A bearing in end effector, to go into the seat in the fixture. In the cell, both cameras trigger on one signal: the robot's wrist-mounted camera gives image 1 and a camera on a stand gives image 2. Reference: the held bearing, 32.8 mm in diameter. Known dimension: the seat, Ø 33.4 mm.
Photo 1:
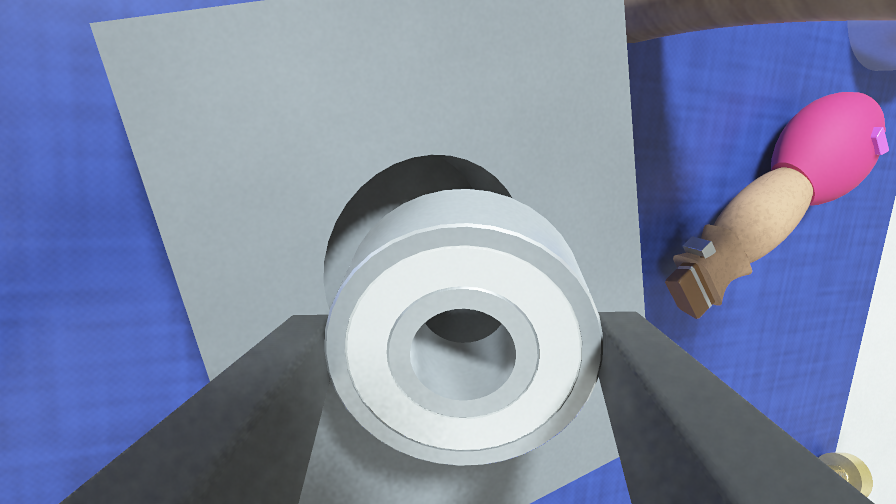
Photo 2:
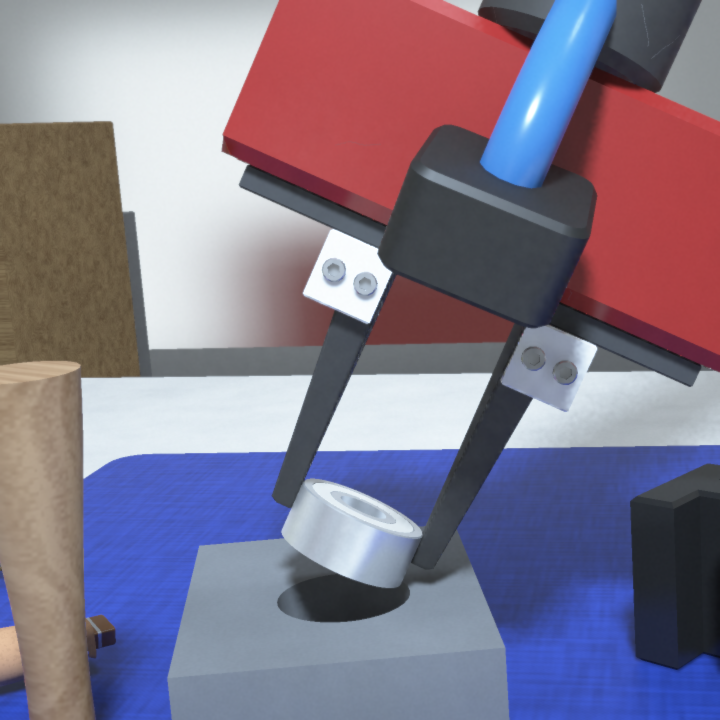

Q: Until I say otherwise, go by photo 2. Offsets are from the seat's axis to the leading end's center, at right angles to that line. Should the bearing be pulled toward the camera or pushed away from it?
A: pulled

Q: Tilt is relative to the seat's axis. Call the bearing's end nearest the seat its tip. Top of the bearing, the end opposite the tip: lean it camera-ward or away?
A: Camera-ward

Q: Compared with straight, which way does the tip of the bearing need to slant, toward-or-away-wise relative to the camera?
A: Away from the camera

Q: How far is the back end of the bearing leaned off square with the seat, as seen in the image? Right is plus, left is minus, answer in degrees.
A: 28°

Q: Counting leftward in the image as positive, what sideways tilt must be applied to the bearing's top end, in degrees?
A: 28°

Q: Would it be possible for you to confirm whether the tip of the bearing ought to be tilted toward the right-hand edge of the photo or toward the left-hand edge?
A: It ought to be tilted toward the right-hand edge.
